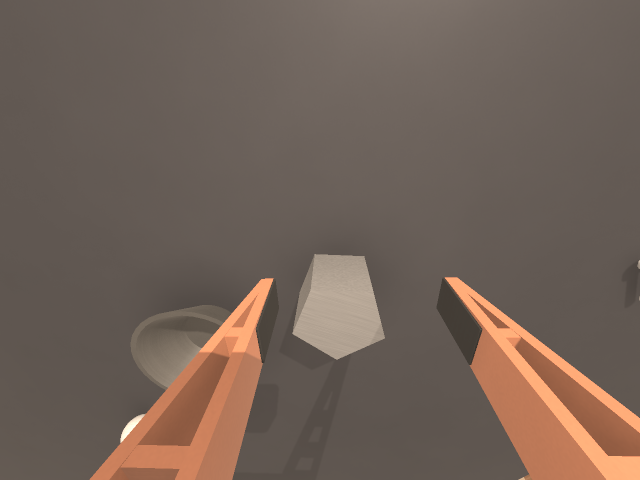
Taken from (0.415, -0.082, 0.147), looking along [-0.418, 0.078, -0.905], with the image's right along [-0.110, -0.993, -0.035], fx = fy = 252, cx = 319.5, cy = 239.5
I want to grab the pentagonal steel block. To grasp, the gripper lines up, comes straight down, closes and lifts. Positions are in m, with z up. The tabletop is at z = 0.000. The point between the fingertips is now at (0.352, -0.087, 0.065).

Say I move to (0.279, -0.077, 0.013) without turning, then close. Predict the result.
A finger catches its edge, and pushes it aside.

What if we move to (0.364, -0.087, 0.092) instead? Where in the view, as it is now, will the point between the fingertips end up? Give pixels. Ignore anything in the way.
(364, 317)
